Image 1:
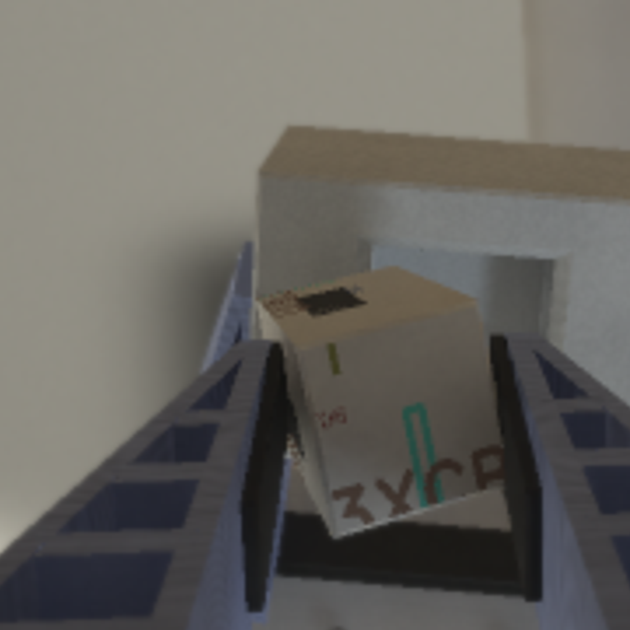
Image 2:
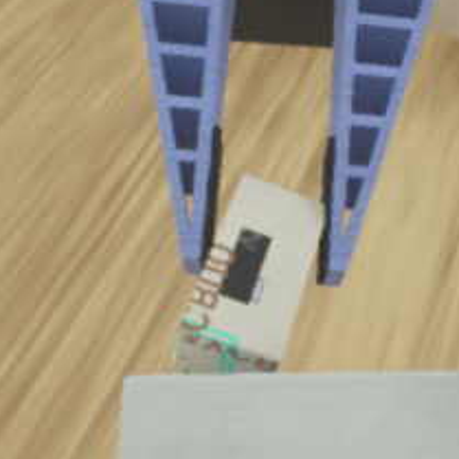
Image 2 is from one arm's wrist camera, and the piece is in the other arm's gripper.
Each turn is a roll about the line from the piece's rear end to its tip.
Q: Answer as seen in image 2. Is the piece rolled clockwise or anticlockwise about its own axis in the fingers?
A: Clockwise
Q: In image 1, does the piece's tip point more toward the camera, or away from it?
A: Away
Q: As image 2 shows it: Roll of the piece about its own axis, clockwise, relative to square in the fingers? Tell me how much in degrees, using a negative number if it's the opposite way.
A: 10
